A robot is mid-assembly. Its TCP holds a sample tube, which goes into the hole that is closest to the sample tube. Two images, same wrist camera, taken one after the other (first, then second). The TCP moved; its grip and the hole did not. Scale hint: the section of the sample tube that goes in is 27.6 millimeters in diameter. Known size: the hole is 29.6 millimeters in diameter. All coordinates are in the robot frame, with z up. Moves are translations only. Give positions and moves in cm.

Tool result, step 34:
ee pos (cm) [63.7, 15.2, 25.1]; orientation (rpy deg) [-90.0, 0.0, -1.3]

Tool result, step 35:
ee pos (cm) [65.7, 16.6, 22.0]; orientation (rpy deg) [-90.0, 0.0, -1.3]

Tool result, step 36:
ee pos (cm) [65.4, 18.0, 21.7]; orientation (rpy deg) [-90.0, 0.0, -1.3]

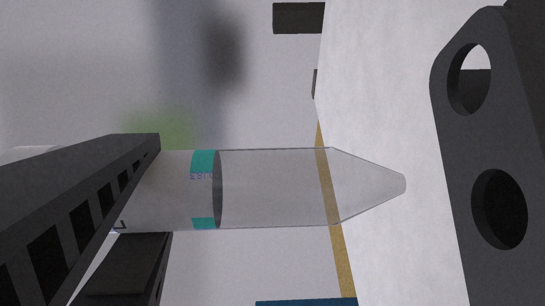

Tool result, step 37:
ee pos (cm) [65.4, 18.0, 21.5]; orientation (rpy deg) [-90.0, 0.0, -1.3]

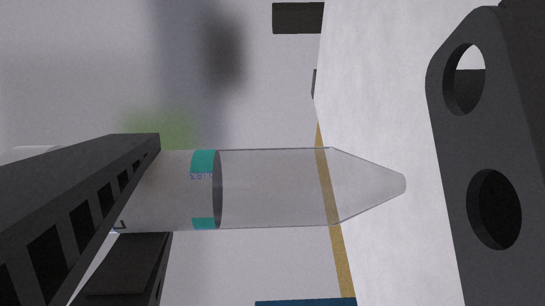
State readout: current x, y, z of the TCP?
[65.4, 18.0, 21.5]
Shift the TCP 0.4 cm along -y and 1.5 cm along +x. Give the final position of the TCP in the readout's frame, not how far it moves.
[66.9, 17.6, 21.5]
